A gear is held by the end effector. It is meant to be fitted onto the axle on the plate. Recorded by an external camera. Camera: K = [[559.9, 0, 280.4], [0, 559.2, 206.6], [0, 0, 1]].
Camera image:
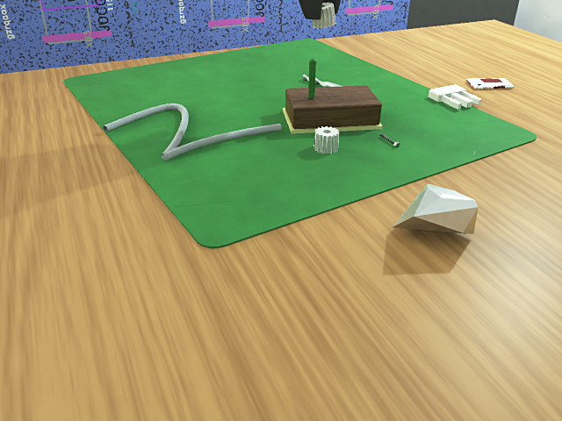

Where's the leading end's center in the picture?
(324, 24)
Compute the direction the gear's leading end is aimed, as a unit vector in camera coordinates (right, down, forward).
[0.18, 0.81, 0.56]
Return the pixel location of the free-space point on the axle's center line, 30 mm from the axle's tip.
(314, 24)
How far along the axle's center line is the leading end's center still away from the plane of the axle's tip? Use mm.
27 mm
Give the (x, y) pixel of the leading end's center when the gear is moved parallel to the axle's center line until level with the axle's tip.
(322, 53)
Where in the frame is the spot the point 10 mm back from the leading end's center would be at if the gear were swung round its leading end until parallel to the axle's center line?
(324, 13)
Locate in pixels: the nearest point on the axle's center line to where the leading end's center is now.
(314, 28)
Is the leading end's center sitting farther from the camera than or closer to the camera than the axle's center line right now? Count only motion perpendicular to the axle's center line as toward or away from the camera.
Farther
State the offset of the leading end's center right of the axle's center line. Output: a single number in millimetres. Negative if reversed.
9
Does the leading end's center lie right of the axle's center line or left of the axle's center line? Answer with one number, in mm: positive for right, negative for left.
9
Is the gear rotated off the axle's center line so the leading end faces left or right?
Right
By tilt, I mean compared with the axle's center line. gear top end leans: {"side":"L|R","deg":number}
{"side":"L","deg":11}
